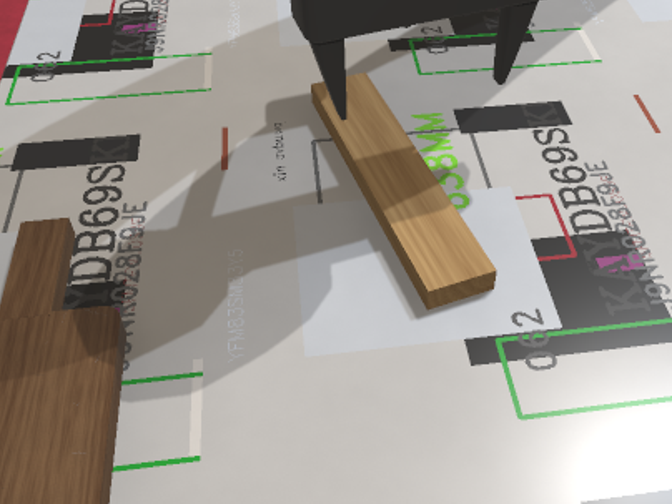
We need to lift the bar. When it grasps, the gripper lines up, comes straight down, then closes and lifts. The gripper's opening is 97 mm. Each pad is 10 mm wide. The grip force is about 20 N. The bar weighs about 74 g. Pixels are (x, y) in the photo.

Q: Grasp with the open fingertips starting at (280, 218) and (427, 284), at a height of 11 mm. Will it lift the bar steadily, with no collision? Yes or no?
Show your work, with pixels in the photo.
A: Way in: a finger hits the bar at (425, 284).
Answer: No
